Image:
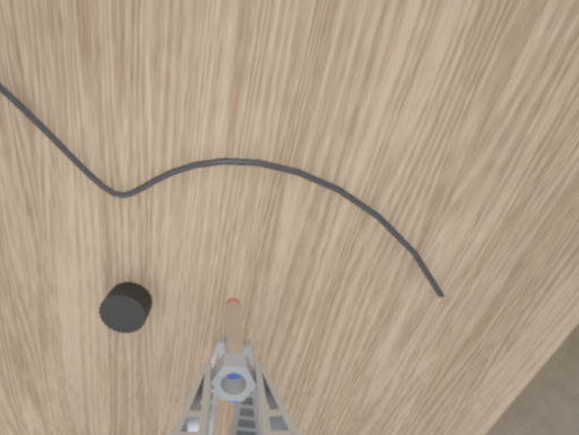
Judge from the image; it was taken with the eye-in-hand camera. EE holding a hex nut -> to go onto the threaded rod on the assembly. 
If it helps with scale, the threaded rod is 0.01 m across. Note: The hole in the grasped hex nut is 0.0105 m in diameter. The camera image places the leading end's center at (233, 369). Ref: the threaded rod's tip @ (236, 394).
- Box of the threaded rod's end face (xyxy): [225, 385, 246, 403]
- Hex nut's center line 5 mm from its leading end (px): (233, 377)
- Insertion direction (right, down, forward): [0.01, -0.22, 0.98]
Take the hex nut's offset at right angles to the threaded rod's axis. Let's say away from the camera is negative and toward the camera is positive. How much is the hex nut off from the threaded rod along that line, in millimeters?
+13 mm
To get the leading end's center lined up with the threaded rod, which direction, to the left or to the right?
Right
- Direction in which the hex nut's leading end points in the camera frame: [0.01, -0.22, 0.98]
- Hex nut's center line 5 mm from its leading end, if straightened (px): (233, 377)
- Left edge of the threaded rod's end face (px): (225, 394)
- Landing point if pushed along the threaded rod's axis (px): (233, 368)
